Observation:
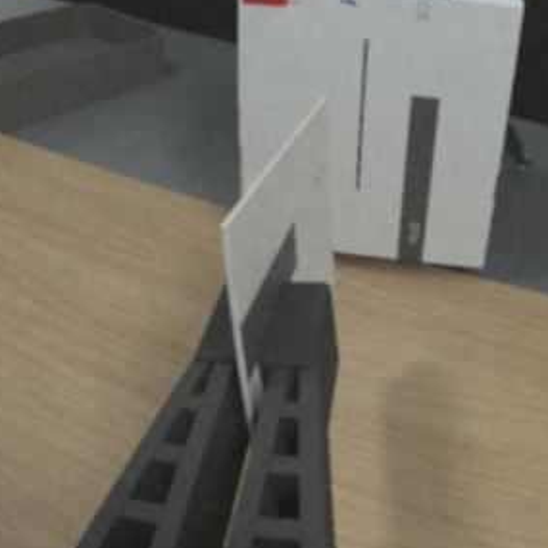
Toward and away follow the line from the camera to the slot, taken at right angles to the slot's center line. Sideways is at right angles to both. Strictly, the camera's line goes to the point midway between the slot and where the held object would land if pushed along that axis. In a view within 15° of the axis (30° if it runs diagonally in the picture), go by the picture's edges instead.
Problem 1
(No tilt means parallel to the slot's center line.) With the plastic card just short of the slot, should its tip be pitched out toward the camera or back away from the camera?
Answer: Out toward the camera
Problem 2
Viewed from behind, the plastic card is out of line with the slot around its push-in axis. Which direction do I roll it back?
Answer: Clockwise
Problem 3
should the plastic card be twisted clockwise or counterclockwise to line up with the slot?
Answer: clockwise
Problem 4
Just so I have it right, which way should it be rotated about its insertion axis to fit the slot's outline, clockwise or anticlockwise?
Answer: Clockwise
